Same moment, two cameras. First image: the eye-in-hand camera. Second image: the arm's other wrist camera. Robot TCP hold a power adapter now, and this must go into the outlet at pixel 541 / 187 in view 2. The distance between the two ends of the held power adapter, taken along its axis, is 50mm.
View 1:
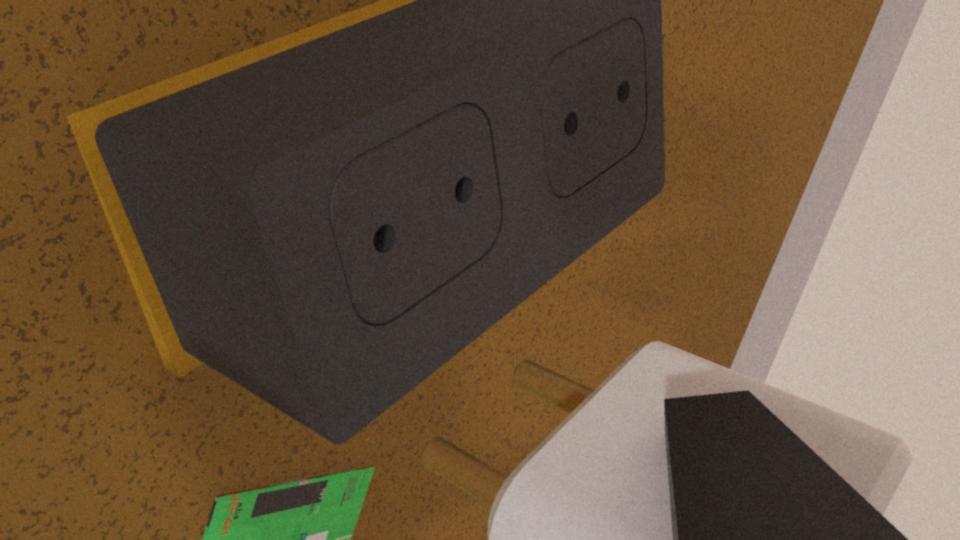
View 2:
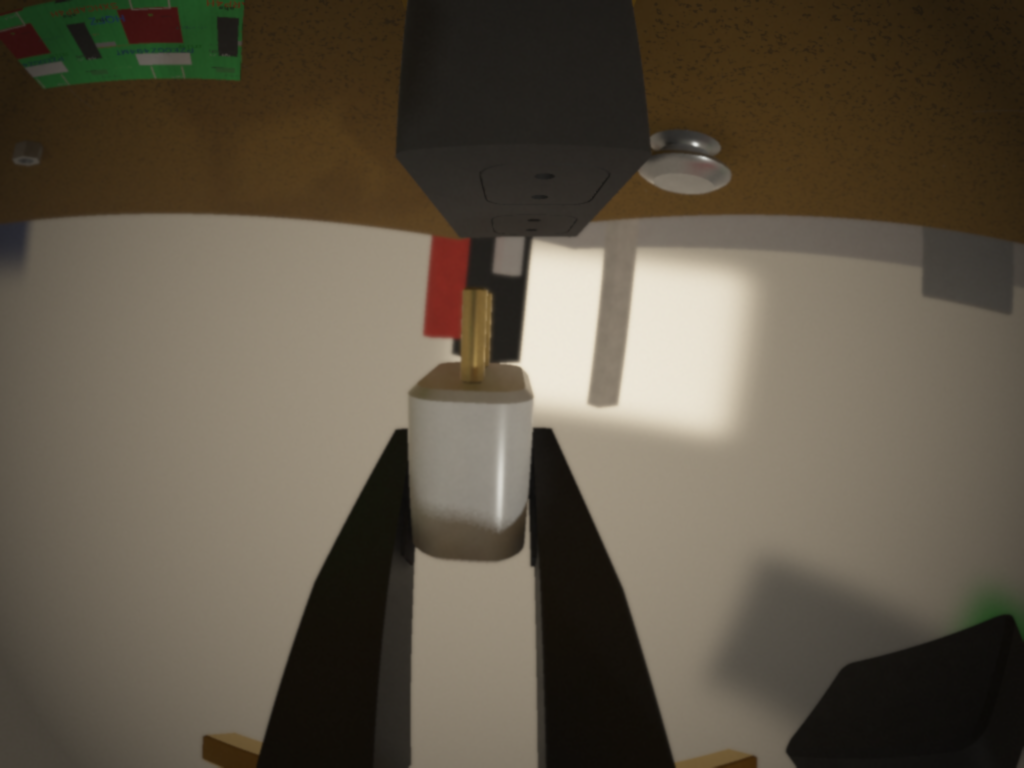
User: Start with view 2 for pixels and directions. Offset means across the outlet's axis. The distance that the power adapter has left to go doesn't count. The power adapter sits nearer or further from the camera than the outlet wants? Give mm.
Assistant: Nearer, 20.8 mm.
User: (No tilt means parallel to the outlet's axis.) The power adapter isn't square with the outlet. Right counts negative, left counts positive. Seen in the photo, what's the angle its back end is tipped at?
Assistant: 3°
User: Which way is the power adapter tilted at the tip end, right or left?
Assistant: Right
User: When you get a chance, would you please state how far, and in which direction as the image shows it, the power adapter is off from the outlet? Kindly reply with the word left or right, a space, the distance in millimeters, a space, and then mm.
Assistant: left 14.3 mm
